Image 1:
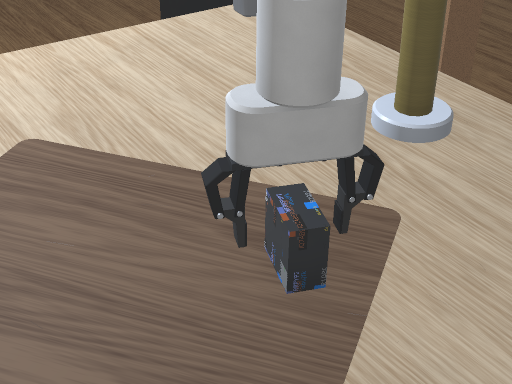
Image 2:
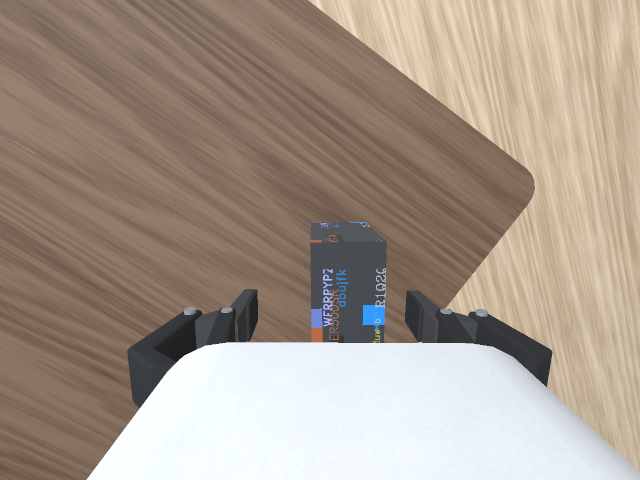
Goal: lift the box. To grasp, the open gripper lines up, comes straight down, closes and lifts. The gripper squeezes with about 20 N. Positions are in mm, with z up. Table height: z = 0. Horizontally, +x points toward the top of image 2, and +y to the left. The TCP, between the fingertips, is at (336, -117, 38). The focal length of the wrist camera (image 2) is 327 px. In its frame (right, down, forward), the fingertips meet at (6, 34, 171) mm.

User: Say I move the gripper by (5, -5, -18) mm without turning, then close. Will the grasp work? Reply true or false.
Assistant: true

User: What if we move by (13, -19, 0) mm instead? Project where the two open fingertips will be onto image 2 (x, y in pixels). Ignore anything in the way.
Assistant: (293, 281) and (442, 282)

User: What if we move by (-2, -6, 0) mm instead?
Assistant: (269, 309) and (416, 310)

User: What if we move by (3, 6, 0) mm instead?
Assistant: (245, 300) and (393, 301)
